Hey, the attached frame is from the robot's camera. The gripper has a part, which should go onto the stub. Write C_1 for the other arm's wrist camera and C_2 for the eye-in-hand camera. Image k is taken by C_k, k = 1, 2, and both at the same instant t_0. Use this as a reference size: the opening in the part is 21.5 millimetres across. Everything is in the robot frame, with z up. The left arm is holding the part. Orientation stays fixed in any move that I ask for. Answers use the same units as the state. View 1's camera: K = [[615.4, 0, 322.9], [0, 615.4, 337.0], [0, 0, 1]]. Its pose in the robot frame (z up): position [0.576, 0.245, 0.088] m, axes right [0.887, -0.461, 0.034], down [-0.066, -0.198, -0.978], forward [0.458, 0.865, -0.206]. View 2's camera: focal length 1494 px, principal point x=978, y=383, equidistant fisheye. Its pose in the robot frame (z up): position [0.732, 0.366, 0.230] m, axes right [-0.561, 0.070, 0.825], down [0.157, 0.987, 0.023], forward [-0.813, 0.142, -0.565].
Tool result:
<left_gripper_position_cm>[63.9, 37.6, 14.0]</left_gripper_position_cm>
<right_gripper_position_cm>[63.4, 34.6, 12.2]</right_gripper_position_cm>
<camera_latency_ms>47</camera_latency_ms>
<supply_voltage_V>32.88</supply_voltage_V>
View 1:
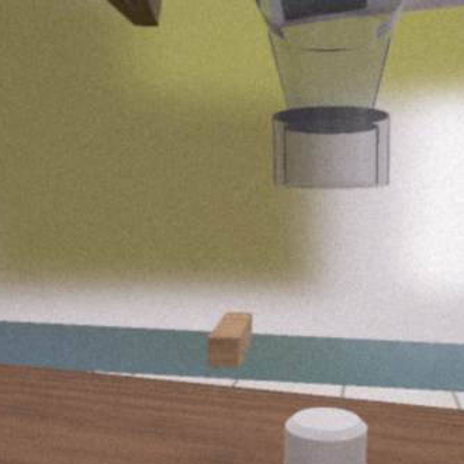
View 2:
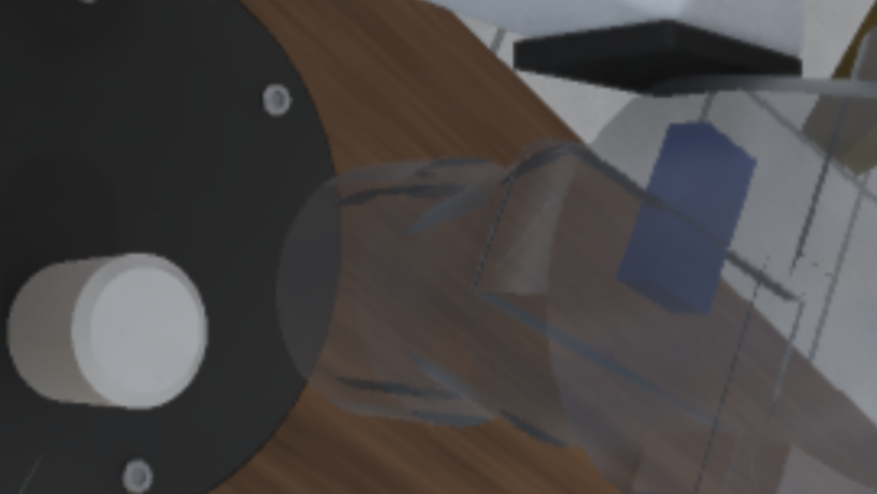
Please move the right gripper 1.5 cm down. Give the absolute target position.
[63.4, 34.6, 10.7]
